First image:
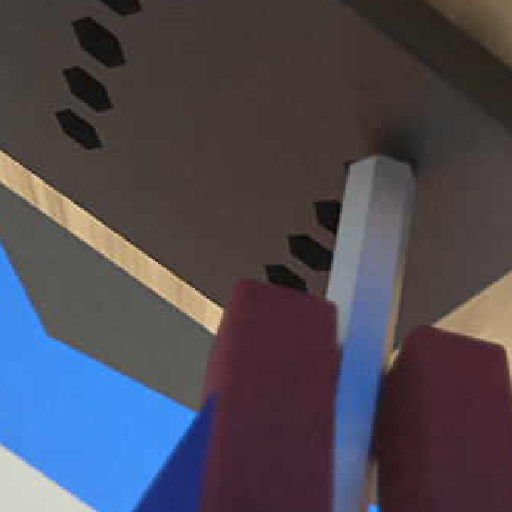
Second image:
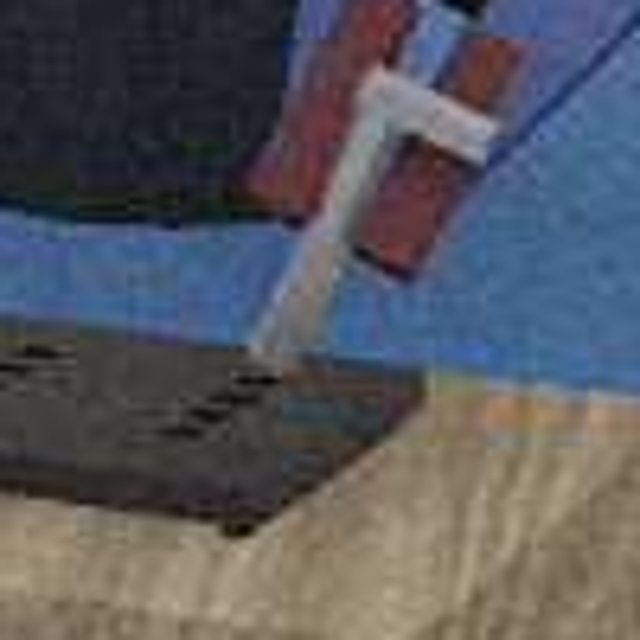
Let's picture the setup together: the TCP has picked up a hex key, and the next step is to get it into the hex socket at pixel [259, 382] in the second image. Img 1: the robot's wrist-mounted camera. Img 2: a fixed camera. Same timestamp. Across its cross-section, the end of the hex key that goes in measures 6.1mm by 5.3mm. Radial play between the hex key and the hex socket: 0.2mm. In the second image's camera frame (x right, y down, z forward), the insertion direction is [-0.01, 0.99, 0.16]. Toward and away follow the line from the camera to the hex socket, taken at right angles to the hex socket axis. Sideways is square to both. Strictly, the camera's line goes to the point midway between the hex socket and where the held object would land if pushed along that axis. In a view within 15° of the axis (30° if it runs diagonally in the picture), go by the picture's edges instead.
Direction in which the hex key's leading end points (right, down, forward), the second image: [-0.34, 0.89, 0.31]
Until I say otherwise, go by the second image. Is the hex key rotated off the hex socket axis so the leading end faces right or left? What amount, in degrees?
Left, 20 degrees
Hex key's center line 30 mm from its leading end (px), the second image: [367, 146]
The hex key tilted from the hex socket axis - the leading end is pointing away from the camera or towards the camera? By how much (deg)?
Away, 7 degrees
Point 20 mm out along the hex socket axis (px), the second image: [265, 217]
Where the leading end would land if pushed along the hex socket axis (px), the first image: [389, 162]
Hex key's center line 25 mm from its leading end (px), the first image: [339, 449]
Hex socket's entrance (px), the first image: [373, 183]
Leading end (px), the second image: [270, 365]
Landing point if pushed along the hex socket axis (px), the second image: [270, 374]
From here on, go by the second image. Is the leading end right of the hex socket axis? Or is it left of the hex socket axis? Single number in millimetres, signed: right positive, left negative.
+1
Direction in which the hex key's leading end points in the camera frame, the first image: [0.15, -0.90, 0.41]
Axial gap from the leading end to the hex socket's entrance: 1 mm
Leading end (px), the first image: [383, 171]
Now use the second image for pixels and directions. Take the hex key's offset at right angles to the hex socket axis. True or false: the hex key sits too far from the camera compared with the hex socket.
True
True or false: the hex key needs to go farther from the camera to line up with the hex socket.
False
